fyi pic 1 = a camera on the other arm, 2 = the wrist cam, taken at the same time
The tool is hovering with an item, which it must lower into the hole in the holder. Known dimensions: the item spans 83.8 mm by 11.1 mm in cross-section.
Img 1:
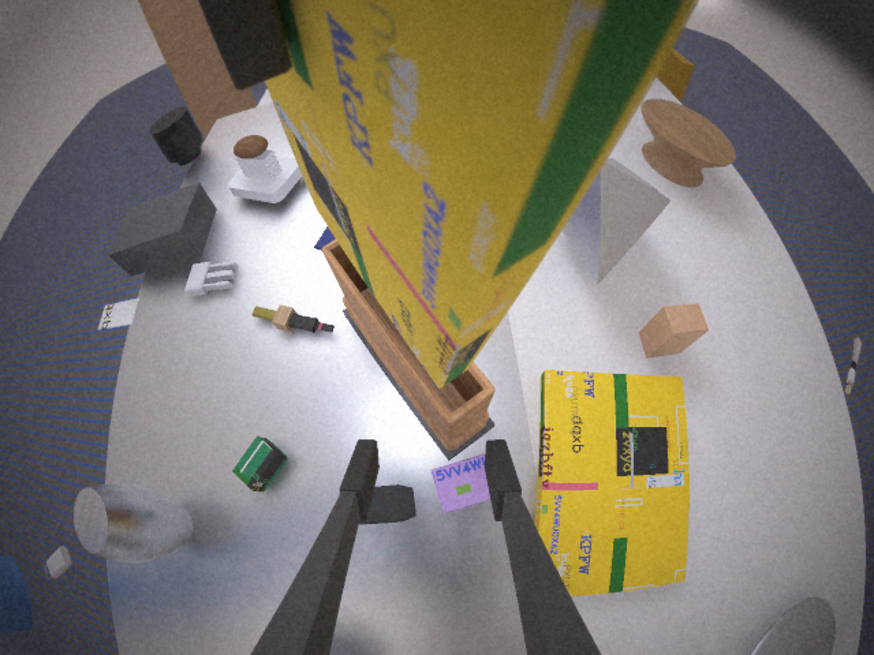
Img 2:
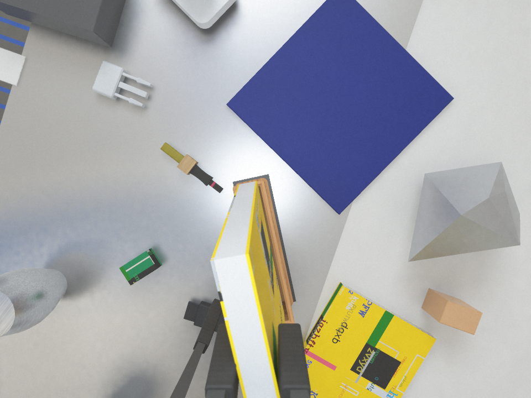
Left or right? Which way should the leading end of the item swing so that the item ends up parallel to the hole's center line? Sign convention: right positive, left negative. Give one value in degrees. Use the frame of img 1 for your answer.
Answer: +1

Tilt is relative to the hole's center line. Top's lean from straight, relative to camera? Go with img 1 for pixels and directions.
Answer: 11° toward the camera.

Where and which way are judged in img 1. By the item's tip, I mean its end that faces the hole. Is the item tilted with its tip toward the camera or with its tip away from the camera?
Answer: It's tilted 11° with its tip away from the camera.

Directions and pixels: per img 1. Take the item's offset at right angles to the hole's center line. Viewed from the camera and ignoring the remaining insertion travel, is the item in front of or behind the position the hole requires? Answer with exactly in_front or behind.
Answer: behind

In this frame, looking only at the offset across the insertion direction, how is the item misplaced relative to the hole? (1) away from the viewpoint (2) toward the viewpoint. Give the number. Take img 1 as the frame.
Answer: 1

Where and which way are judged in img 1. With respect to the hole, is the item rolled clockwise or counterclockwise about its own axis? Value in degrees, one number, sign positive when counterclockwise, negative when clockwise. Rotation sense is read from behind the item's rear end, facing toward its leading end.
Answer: -1

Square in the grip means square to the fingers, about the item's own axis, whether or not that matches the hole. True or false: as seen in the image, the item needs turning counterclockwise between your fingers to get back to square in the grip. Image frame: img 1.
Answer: False

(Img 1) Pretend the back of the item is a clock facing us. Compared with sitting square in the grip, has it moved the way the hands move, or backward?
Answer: It has moved backward, 11°.
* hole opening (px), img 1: (396, 309)
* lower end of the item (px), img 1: (383, 281)
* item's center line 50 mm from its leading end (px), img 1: (363, 196)
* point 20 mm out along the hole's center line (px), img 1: (387, 280)
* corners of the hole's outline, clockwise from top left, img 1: (329, 248), (356, 232), (484, 388), (451, 412)
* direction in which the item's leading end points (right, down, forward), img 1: [-0.04, 0.28, 0.96]
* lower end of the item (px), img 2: (261, 251)
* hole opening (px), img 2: (263, 256)
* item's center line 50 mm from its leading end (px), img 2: (260, 289)
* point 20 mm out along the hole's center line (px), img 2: (263, 262)
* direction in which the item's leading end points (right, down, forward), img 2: [0.00, -0.22, 0.97]
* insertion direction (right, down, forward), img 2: [0.01, -0.04, 1.00]
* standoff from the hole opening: 12.3 mm
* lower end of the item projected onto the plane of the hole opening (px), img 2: (262, 247)
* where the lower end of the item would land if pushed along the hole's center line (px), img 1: (388, 299)

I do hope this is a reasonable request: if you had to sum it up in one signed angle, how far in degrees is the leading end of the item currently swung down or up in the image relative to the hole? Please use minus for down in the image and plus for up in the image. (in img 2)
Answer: +11°

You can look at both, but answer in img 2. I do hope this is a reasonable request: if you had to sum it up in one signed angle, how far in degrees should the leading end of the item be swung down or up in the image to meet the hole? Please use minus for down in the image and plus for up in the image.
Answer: -11°
